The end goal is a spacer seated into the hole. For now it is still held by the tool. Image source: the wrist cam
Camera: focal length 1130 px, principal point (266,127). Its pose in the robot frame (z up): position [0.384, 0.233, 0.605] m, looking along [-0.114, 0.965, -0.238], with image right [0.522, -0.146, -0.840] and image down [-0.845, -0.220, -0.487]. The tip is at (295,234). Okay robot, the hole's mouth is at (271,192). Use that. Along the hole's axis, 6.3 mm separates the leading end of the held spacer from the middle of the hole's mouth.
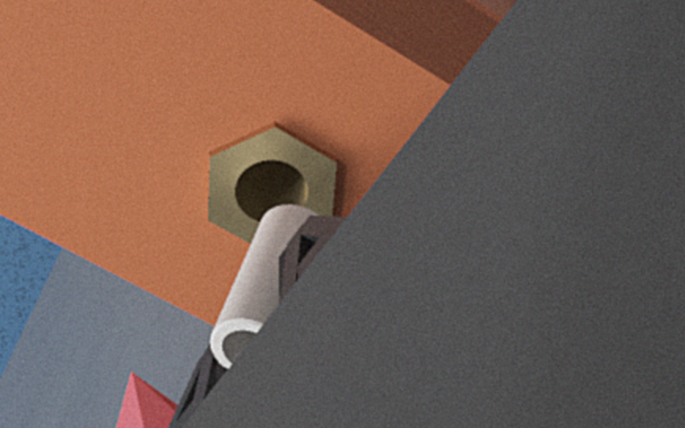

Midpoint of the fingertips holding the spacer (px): (271,300)
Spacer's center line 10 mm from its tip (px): (272,294)
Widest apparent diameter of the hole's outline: 73 px
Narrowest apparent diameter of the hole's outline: 63 px
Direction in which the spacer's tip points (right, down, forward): [0.26, -0.54, 0.80]
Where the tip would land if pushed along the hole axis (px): (294,205)

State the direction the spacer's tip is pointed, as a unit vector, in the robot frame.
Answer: [0.51, 0.85, -0.15]

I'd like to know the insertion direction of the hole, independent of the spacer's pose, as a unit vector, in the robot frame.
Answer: [0.27, 0.96, 0.00]

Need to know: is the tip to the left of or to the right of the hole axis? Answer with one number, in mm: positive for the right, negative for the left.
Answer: +2.6

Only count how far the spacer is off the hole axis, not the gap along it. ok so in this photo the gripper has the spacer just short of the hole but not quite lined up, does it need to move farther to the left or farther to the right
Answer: farther to the left

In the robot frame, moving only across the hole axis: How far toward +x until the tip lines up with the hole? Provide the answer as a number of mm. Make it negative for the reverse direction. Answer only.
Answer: +0.1

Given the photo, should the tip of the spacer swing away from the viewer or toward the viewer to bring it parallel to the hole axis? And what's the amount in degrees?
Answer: 8° away

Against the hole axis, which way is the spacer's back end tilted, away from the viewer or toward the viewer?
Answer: Away

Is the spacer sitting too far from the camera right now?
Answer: Yes

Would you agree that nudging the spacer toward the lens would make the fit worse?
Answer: No

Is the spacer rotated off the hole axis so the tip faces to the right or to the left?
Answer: Right

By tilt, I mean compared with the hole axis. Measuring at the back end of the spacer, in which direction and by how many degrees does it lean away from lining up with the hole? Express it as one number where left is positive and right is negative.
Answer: +16°
